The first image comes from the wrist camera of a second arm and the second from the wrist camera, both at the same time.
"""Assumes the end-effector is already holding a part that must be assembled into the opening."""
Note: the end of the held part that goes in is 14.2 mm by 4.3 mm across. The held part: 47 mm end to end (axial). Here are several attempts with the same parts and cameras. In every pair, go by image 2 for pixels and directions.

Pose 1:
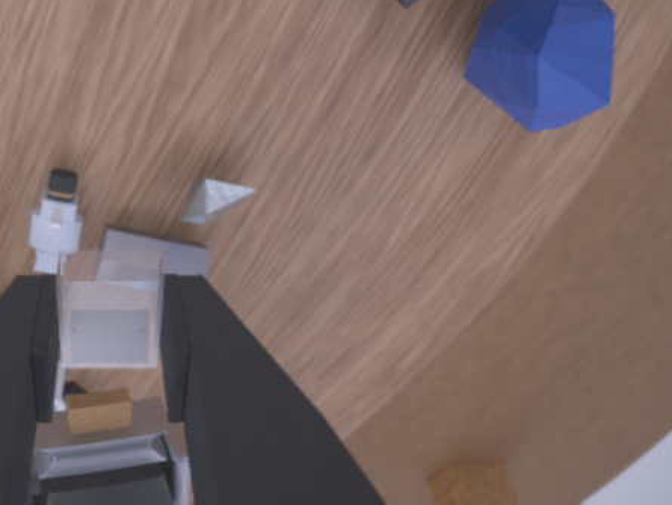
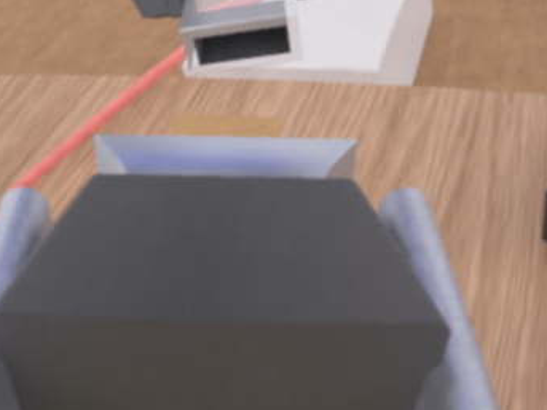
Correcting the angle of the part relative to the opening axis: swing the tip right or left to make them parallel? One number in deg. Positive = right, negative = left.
0
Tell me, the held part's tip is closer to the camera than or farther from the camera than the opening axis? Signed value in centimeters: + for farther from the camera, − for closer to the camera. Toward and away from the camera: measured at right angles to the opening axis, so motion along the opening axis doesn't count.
0.33
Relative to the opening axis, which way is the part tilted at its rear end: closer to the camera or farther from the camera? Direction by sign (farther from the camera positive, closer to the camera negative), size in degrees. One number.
0

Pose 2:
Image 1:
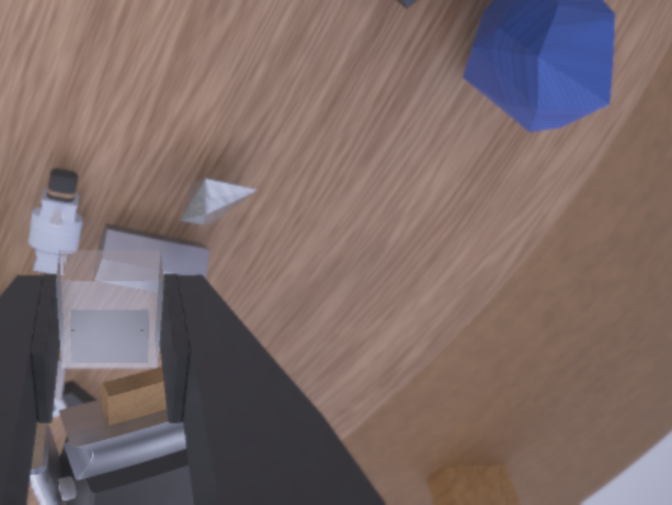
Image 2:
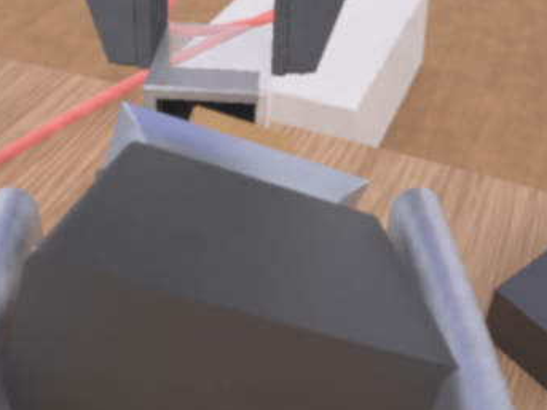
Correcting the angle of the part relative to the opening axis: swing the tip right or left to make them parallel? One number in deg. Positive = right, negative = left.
2
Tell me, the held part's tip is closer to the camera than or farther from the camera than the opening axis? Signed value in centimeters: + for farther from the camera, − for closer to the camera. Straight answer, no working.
-0.25
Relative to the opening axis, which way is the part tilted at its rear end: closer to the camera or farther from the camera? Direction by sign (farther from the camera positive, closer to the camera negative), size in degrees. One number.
-1

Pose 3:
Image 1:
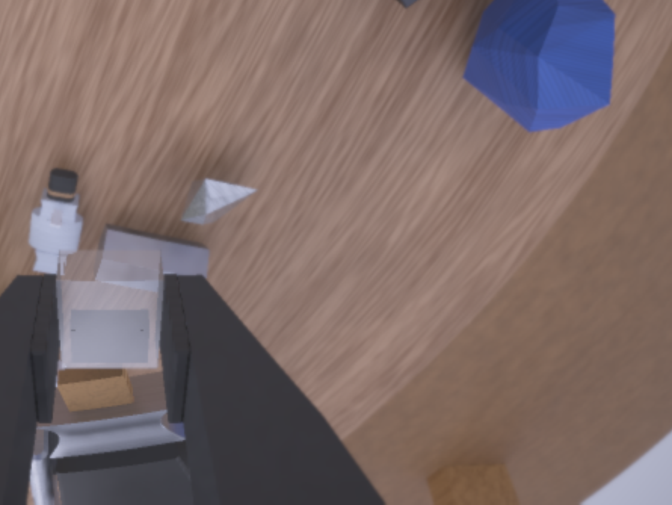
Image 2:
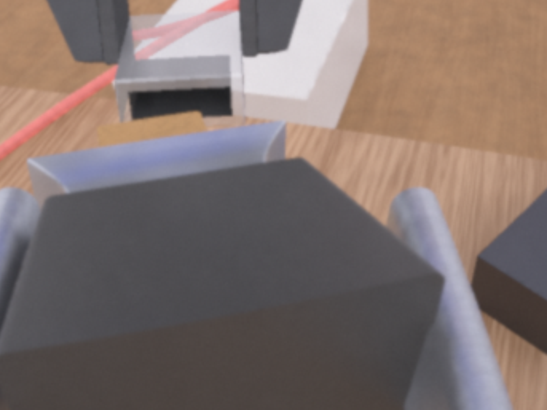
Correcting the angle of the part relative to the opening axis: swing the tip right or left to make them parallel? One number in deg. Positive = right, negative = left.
13
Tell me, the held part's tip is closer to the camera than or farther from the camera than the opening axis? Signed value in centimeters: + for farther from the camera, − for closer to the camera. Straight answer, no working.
0.10
